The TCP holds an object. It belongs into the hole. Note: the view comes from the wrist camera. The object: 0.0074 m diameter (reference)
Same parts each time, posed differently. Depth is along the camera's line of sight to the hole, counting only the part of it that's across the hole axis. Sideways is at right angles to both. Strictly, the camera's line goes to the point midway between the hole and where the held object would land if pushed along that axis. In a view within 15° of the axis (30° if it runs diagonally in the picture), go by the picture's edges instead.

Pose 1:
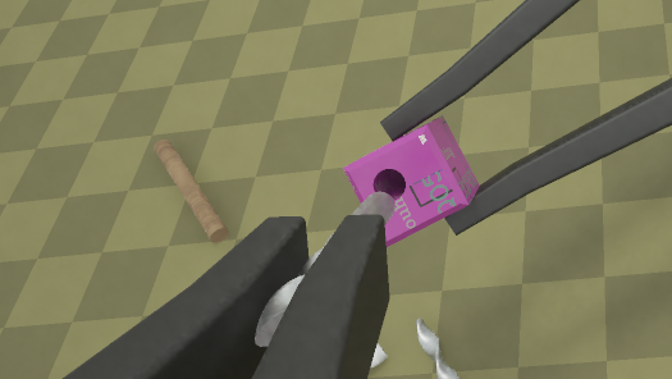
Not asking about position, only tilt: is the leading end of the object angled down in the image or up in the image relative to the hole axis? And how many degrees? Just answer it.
Down, 0.1 degrees
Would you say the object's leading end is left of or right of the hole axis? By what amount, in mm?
Right, 3.5 mm
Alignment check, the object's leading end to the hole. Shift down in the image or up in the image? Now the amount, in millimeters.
Up, 0.6 mm
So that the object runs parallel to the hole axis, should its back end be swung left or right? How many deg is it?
Left, 3.6 degrees
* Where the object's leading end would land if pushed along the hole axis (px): (402, 186)
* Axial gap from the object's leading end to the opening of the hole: 26.3 mm

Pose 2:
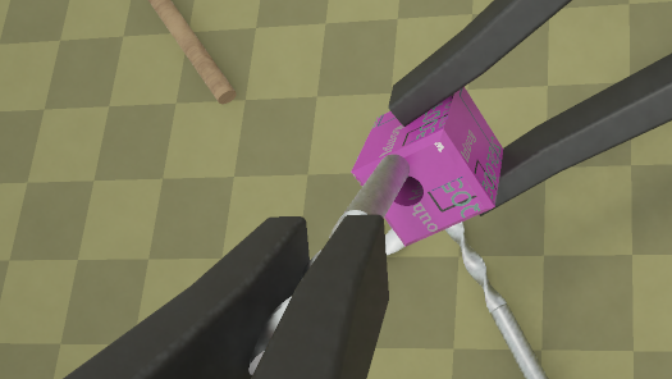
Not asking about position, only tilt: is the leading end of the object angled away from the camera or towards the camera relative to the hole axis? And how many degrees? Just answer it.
Away, 12.4 degrees
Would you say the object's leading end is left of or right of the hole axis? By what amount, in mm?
Left, 4.3 mm
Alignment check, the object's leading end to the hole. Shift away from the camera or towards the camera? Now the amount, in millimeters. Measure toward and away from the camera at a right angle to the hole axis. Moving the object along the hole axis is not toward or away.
Away, 5.9 mm
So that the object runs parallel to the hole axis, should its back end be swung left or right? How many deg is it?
Right, 4.1 degrees
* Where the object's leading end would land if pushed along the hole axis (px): (395, 166)
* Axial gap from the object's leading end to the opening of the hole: 0.8 mm

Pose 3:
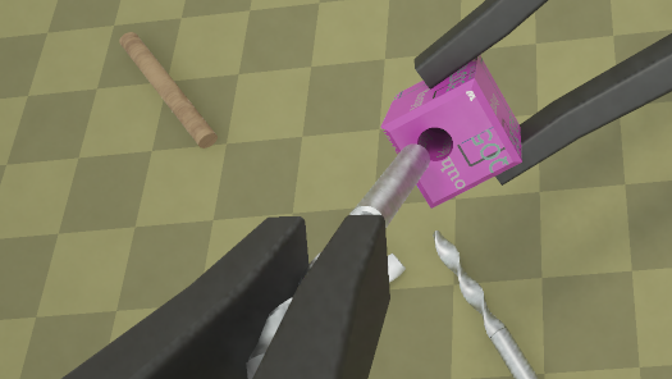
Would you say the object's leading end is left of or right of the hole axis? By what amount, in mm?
Left, 3.7 mm
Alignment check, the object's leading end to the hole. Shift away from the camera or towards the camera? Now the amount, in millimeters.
Towards, 2.1 mm
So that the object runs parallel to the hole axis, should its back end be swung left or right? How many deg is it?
Right, 8.5 degrees
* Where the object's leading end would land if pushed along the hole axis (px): (418, 148)
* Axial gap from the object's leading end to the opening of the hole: 6.5 mm
